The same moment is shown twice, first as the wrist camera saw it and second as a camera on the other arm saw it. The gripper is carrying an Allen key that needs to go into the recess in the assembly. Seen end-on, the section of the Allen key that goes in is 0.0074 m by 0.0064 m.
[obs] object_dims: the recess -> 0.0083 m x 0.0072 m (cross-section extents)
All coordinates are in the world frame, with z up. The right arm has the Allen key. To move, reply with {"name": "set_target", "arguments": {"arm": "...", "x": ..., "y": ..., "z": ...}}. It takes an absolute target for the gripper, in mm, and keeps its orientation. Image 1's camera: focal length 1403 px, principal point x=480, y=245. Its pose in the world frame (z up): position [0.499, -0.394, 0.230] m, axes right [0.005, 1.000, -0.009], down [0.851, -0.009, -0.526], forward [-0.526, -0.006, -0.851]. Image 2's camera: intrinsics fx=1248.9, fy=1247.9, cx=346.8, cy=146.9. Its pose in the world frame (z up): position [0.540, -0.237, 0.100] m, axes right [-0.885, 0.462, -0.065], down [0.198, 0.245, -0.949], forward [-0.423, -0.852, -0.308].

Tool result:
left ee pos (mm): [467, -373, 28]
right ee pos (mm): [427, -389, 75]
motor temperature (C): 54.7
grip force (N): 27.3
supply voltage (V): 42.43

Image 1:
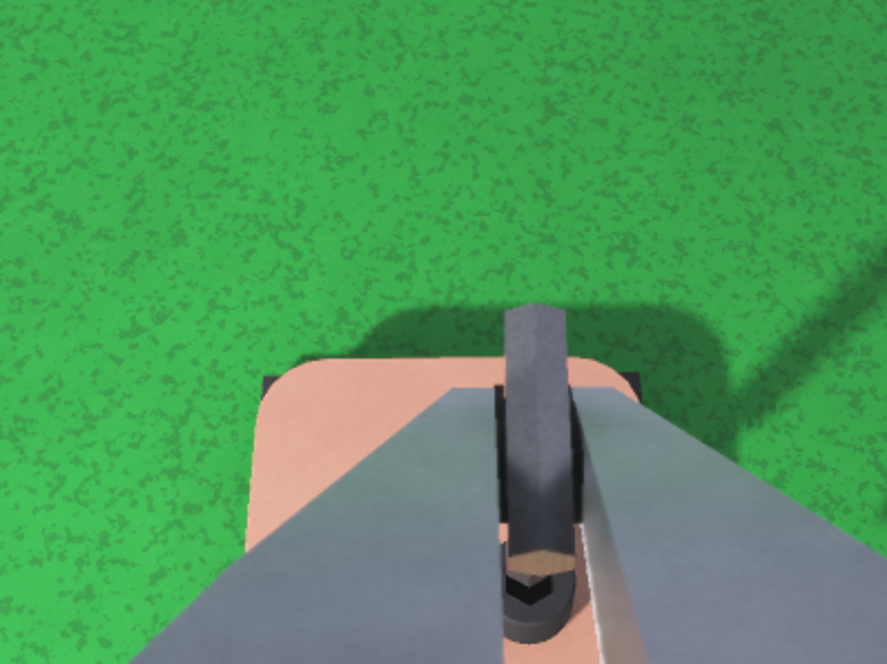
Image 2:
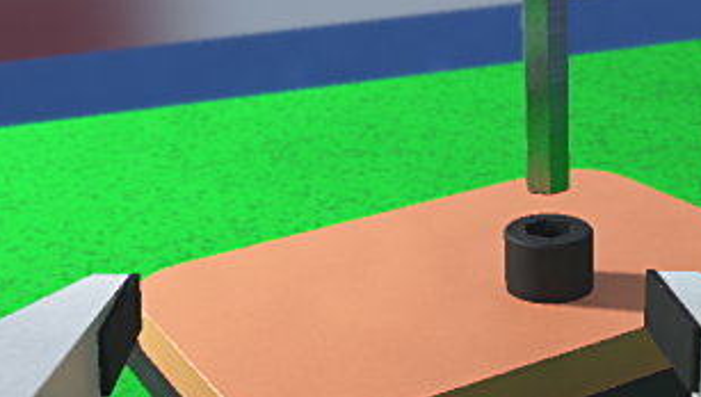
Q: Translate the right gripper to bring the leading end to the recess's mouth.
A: {"name": "set_target", "arguments": {"arm": "right", "x": 427, "y": -389, "z": 68}}
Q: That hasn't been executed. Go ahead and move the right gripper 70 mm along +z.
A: {"name": "set_target", "arguments": {"arm": "right", "x": 427, "y": -389, "z": 145}}
